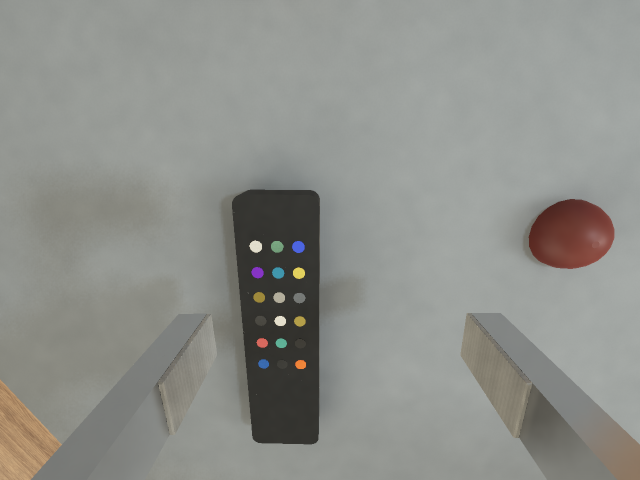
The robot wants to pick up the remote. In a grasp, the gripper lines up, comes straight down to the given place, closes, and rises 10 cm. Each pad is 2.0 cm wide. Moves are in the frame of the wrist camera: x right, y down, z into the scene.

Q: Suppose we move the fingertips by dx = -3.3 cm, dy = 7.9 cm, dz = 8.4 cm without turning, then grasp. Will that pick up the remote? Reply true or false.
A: true

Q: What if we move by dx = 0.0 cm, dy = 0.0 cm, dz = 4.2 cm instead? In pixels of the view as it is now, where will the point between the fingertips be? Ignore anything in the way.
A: (332, 310)

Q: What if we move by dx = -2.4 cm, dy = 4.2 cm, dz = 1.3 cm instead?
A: (284, 416)

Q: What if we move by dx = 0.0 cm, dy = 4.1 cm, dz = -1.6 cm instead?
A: (340, 463)

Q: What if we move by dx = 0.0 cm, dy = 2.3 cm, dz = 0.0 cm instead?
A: (337, 389)

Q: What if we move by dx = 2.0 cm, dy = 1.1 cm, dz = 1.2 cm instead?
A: (380, 349)

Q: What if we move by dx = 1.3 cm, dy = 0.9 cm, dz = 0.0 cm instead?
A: (368, 355)
